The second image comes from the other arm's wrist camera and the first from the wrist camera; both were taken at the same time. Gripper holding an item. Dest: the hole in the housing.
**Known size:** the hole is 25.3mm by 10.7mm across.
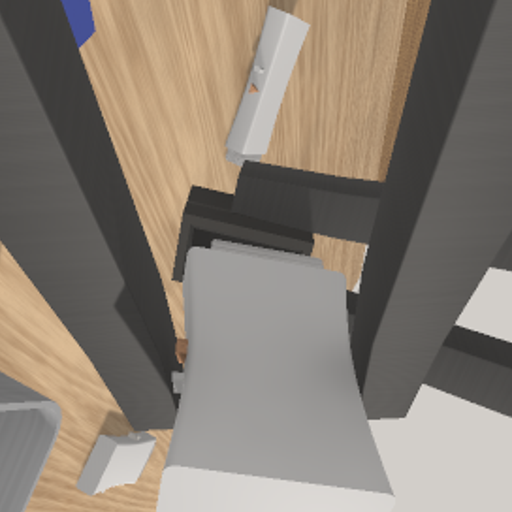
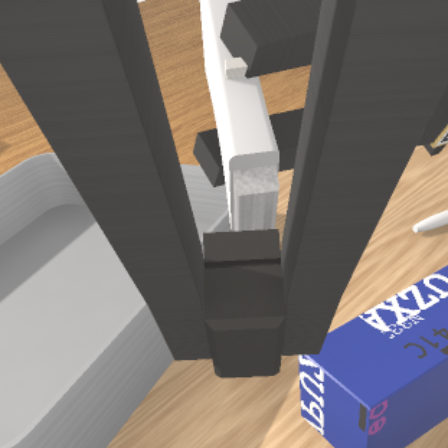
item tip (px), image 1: (262, 267)
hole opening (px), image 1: (241, 262)
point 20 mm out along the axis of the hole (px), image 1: (237, 297)
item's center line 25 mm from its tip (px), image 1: (266, 330)
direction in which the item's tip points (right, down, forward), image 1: [-0.01, -0.68, 0.73]
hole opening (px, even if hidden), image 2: (242, 269)
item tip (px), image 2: (257, 222)
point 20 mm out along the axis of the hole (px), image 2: (239, 206)
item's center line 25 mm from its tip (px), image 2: (243, 145)
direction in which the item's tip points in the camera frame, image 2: [0.13, 0.92, -0.36]
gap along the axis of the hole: 10.9 mm
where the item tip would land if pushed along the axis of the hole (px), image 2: (259, 258)
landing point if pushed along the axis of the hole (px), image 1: (263, 249)
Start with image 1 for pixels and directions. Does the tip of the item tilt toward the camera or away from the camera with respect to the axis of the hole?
toward
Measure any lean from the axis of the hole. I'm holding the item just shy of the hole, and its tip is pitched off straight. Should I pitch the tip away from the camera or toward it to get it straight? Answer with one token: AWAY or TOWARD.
AWAY
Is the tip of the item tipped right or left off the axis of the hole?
left
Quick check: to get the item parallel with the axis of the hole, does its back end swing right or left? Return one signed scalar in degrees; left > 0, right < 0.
3
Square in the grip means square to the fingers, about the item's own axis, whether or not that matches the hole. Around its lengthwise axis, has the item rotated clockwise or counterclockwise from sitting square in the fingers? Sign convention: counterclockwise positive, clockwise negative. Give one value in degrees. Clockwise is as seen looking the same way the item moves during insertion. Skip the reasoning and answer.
-15
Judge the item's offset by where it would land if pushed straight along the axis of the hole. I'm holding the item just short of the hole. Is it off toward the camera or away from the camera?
It's off toward the camera.
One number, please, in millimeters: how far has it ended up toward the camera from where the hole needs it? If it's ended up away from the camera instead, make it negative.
+3.5 mm
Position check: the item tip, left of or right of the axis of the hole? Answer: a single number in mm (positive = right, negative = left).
5.1
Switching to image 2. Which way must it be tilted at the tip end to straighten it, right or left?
left
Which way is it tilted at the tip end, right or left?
right
